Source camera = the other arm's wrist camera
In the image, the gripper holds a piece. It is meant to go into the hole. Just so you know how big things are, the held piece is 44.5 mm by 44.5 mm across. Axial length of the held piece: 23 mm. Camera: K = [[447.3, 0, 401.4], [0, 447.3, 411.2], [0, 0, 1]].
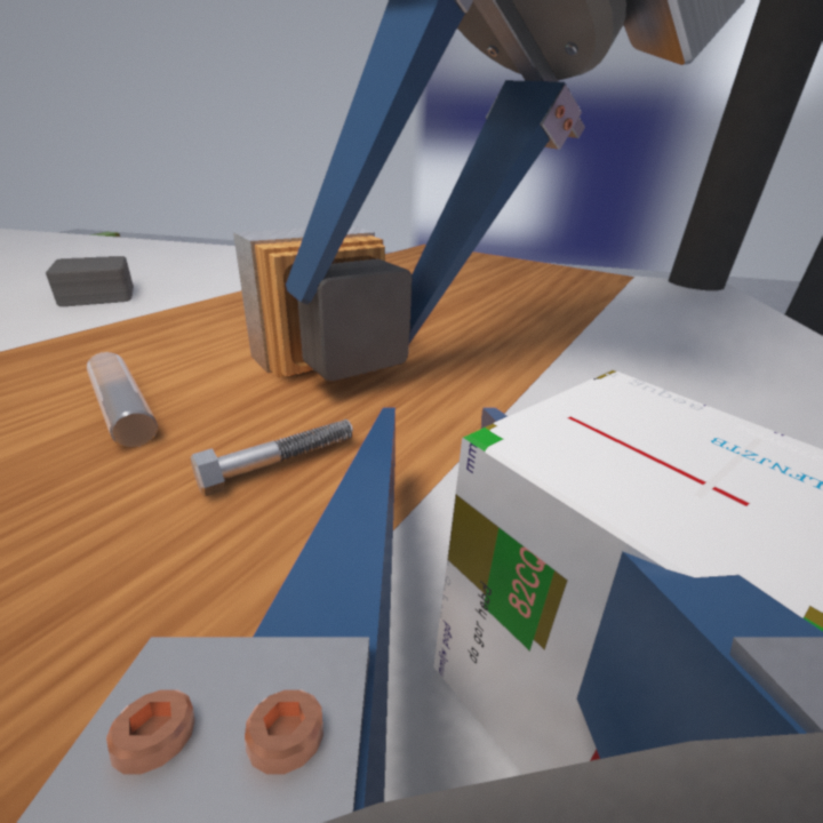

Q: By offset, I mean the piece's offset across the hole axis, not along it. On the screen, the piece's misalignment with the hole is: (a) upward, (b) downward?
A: (a) upward

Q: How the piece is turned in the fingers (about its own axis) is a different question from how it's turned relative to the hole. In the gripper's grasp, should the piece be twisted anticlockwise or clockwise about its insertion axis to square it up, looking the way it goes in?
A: Clockwise

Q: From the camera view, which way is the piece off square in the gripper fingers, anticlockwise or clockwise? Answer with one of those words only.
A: anticlockwise
